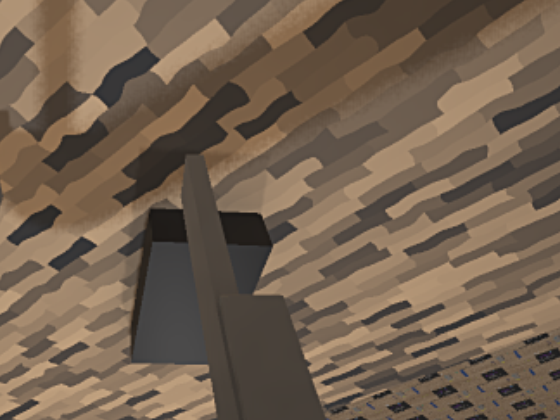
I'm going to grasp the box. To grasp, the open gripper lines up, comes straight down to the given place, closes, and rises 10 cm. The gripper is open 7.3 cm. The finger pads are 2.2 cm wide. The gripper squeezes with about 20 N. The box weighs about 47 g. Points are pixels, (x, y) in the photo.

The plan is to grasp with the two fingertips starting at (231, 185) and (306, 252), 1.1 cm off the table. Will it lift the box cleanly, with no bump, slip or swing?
No.
